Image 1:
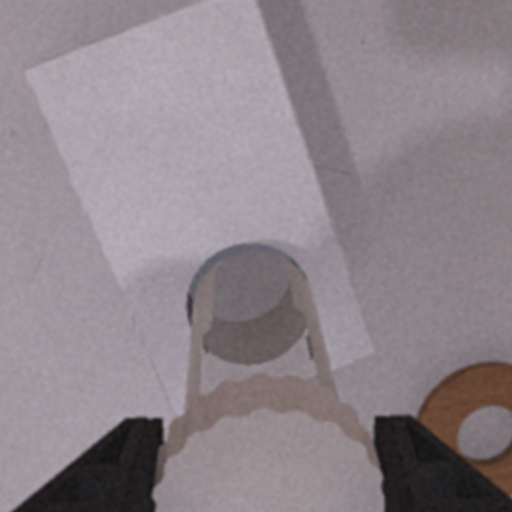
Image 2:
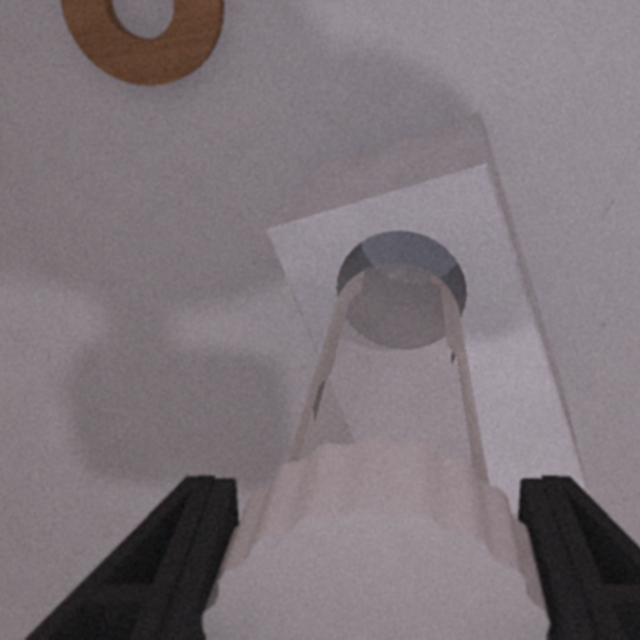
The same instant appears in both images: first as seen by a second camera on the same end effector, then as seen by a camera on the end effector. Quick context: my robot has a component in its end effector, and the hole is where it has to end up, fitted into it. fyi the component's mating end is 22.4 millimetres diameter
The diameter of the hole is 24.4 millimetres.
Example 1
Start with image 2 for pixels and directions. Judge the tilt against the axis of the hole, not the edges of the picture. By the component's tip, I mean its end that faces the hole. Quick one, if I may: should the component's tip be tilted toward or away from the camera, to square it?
Toward
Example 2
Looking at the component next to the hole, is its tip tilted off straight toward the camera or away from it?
Its tip is tilted off away from the camera.
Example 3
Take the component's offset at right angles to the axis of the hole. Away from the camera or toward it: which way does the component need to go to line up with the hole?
toward
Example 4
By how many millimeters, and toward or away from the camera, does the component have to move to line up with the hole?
1.7 mm toward the camera.
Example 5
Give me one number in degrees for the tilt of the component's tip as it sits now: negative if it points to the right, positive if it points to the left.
+3°
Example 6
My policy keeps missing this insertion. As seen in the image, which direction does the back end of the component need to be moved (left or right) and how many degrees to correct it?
Left, 3 degrees
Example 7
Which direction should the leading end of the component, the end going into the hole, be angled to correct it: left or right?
right
